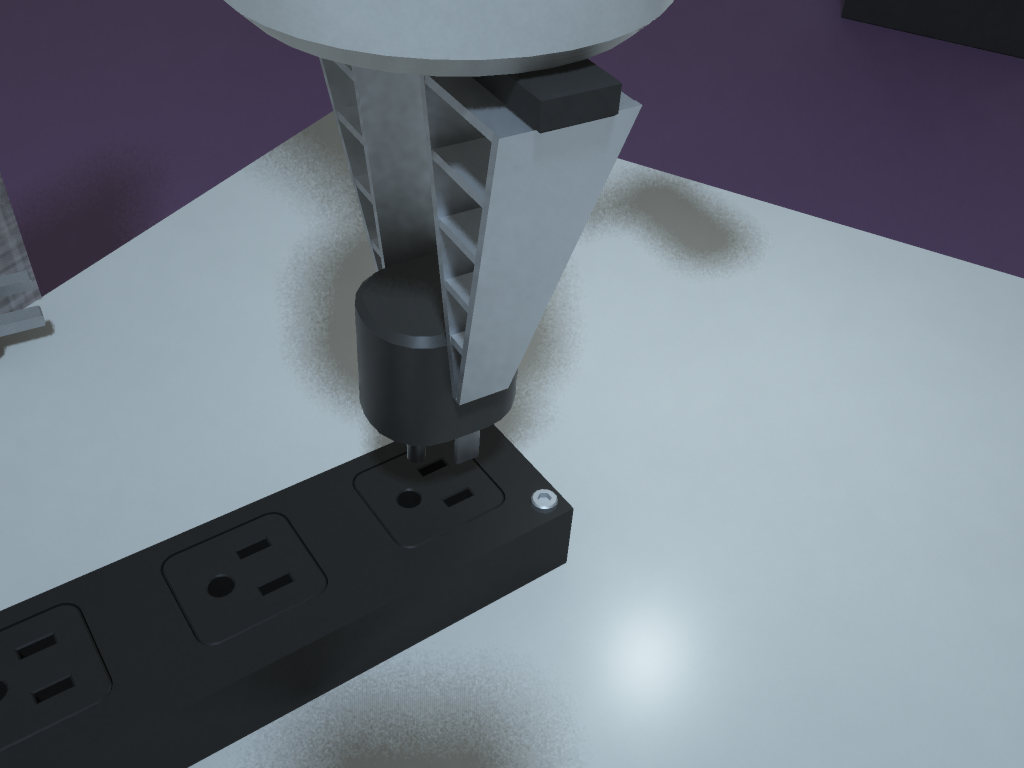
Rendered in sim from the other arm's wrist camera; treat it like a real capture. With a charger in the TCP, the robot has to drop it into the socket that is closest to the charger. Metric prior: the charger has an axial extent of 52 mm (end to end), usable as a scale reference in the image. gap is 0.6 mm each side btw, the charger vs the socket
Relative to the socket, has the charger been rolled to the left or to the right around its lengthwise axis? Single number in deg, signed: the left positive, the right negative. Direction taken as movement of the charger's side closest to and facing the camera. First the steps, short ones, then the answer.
Across its bottom, its midline runs from [408, 460] to [465, 439]
Matched to the socket, that would run from [409, 462] to [463, 437]
So it's rolled about 5° to the left
=> 5
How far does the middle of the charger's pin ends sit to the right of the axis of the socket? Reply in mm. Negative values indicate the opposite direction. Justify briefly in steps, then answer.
Bottom at [436, 449], socket at [428, 489]
Gap along the axis ≈ 10.5 mm
Pushed straight in, it lands at [437, 477]
Its miss has a component of 8.6 px to the right
Scale that way ≈ 3.83 px/mm
Offset = 8.6 / 3.83 = 2.2 mm
=> 2.2
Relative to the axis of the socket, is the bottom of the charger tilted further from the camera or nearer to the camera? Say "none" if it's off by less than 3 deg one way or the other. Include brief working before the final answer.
If it were straight, the charger would be seen about 45° from end-on
It's seen about 43° from end-on
Its back end leans 45 - 43 = 2° nearer to the camera, so its bottom points further from the camera
=> none
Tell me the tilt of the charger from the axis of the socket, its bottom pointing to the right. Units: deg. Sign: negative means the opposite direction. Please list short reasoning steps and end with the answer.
Bottom at [436, 449]
50 mm back along its center line: [440, 297]
If it were straight, that would be at [436, 292]
The difference has a component of 4.1 px to the right
At about 4.5 px/mm, that's 4.1 / 4.5 = 0.9 mm
Its back end leans asin(0.9 / 50) = 1° that way, so its bottom points to the left
=> -1
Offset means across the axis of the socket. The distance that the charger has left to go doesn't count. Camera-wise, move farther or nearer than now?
Nearer
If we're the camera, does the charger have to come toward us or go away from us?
toward us
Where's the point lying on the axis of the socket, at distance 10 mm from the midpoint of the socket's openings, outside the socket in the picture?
[428, 462]
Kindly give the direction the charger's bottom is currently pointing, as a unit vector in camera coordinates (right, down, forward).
[-0.07, 0.72, 0.69]
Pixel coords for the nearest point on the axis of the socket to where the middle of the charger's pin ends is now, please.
[428, 461]
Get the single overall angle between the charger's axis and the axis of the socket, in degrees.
2
